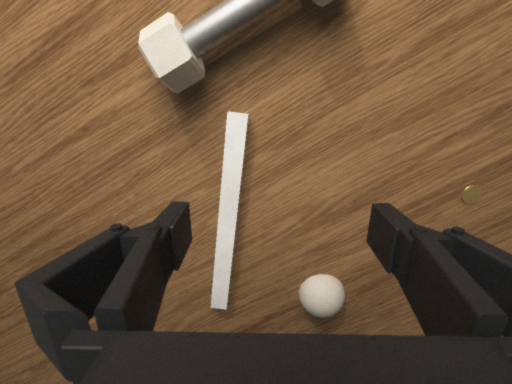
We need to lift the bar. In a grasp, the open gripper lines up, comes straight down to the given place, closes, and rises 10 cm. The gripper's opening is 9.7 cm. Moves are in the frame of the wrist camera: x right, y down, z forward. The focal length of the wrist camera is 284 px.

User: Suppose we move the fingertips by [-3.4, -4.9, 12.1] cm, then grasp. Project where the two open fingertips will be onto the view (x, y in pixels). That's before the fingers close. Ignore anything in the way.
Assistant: [184, 157] and [284, 158]

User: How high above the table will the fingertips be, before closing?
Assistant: 0.7 cm

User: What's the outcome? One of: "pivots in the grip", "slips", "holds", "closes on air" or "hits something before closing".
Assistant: holds
